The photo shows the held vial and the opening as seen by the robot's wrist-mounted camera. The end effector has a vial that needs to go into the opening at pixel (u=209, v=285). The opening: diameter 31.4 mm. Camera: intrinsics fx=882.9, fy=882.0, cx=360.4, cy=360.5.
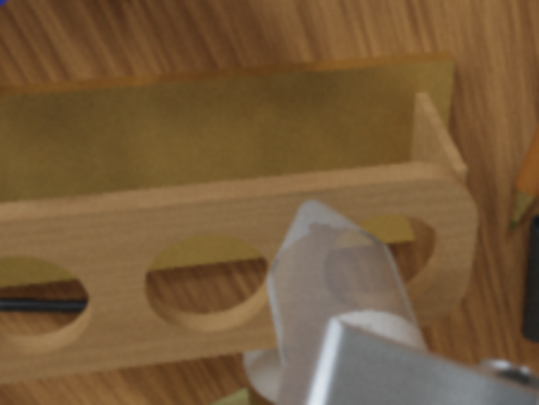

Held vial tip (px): [312, 212]
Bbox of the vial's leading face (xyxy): [298, 200, 327, 224]
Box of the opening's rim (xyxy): [144, 234, 272, 332]
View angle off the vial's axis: 36°
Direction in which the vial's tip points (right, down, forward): [-0.20, -0.70, 0.69]
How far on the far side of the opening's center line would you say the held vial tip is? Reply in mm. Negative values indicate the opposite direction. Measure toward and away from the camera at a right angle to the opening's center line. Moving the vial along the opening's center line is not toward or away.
-17.5
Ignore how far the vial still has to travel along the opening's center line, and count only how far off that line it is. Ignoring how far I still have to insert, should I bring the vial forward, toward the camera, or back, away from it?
I should bring it back.
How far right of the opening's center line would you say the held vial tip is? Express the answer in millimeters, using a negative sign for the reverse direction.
27.9
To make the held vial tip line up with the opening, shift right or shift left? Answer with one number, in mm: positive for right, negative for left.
-27.9
